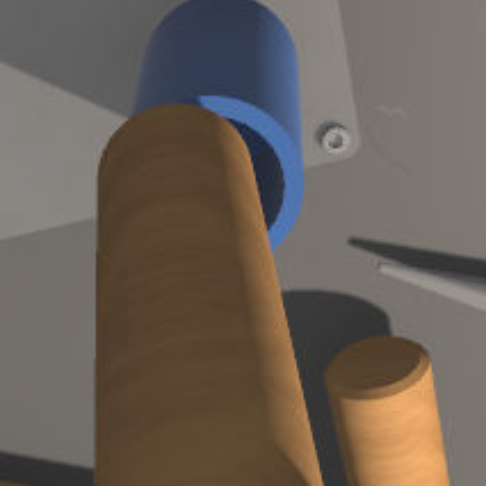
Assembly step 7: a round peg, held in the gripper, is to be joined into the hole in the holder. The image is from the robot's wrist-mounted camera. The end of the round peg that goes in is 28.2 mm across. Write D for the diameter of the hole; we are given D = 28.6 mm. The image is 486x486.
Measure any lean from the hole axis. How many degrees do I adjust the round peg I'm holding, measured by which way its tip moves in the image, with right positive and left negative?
6°
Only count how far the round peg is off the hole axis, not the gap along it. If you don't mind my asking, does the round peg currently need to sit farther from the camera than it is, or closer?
farther
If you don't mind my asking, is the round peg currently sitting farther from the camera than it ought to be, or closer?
closer
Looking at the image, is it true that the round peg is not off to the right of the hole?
Yes
